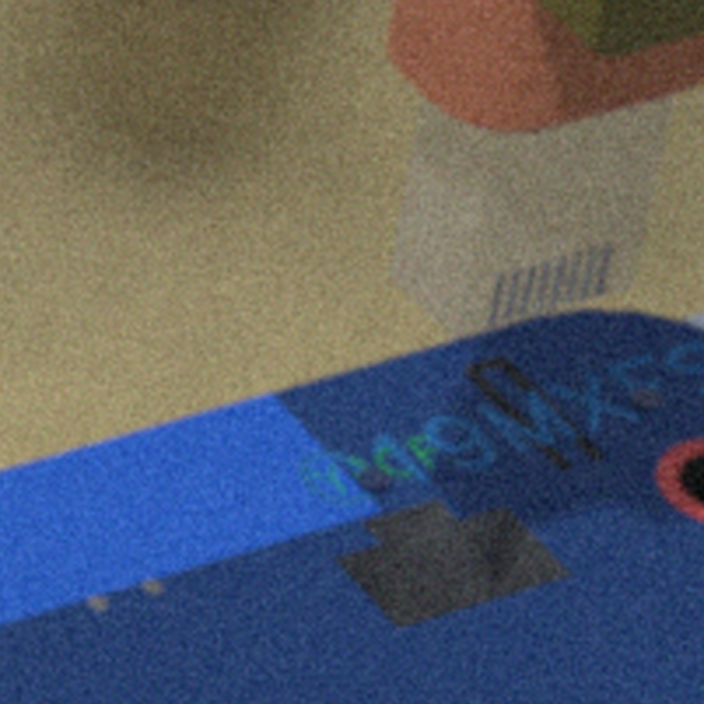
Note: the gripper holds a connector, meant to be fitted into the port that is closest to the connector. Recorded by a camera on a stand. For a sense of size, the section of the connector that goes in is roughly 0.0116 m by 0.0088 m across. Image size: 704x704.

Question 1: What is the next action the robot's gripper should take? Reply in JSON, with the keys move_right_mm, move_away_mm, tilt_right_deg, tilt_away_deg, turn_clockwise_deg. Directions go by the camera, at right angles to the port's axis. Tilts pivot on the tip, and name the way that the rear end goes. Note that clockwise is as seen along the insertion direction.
{"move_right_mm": 0.0, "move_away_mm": 0.1, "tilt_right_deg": 0, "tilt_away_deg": 0, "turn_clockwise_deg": 0}
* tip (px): (509, 285)
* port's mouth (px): (452, 566)
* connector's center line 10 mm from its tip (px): (540, 135)
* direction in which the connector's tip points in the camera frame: [0.00, 0.73, 0.68]
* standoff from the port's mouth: 20.4 mm
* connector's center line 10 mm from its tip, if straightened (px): (540, 135)
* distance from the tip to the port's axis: 0.1 mm
